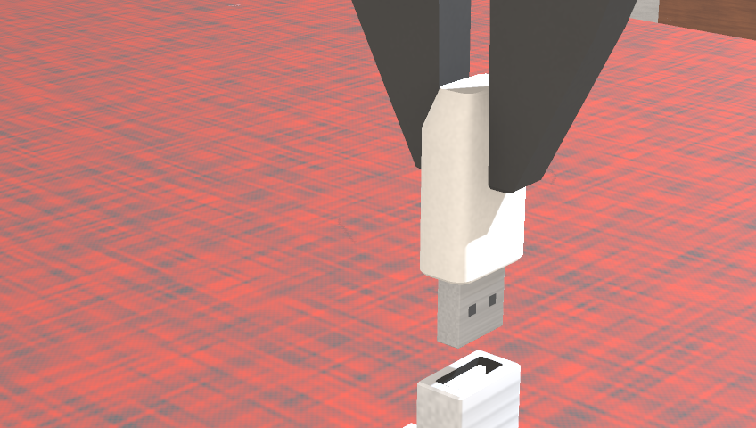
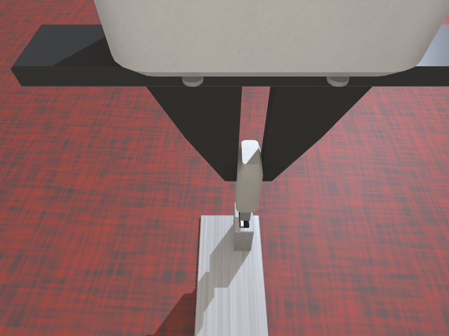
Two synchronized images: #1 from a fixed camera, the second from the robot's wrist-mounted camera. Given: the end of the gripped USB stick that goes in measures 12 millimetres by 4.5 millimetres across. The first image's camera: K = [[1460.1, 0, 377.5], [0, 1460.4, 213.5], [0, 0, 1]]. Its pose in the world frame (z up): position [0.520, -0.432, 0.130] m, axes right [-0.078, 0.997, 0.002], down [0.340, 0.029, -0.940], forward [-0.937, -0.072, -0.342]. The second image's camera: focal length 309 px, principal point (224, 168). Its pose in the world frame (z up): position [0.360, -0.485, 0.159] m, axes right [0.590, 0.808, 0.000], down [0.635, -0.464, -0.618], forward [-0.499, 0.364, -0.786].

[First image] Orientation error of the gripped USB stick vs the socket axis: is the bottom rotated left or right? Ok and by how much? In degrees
0.0 degrees

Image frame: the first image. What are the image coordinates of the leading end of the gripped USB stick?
(470, 333)

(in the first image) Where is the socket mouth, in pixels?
(469, 372)

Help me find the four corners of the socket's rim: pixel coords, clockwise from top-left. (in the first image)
(434, 381), (480, 355), (504, 364), (458, 390)

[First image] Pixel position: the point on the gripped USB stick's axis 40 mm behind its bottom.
(476, 93)

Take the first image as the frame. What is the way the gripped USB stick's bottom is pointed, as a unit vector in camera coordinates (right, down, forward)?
[0.00, 0.94, 0.34]

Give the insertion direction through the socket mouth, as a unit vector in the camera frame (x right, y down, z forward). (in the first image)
[0.00, 0.94, 0.34]

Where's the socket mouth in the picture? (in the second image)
(243, 216)

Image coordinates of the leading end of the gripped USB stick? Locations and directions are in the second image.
(244, 209)

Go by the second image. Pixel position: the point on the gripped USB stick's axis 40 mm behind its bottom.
(250, 154)

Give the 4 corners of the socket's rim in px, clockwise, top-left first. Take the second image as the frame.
(238, 205), (248, 205), (249, 227), (239, 227)

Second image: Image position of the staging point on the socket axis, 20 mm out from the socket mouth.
(246, 194)

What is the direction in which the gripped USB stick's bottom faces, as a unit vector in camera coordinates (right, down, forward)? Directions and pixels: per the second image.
[0.00, 0.62, 0.79]

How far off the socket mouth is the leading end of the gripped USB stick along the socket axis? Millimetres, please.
7 mm

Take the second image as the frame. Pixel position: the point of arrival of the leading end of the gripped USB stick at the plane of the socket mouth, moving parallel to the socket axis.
(243, 216)

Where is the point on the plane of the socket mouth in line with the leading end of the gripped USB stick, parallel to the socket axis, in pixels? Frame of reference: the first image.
(469, 373)
